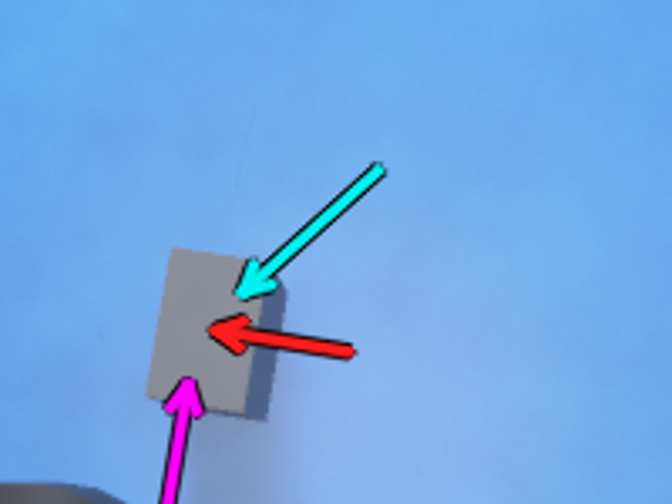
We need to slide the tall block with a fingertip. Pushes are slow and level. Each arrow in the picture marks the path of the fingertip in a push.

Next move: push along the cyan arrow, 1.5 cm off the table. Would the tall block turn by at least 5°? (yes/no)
yes
